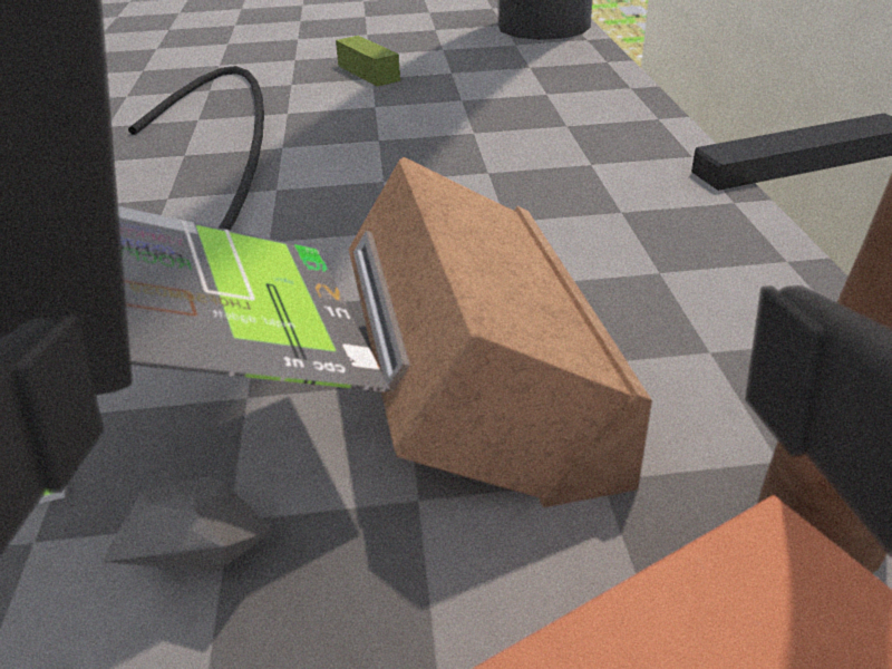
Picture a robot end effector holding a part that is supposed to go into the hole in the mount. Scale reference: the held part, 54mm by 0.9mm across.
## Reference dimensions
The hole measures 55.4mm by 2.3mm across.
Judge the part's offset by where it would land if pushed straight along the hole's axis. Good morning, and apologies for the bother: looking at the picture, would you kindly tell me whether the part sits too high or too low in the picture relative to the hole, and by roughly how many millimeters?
Too low, by 5 mm
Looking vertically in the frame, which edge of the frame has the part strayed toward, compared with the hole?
The bottom edge
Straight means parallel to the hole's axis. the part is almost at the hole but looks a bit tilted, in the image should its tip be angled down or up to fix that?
its tip should be angled down.
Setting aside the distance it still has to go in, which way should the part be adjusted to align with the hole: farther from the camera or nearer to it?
Farther
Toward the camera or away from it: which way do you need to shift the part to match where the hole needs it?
Away
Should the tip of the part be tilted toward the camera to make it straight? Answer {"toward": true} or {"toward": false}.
{"toward": true}
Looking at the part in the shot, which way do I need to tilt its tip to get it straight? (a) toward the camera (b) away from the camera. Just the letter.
a
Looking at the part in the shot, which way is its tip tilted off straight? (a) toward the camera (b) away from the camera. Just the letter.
b
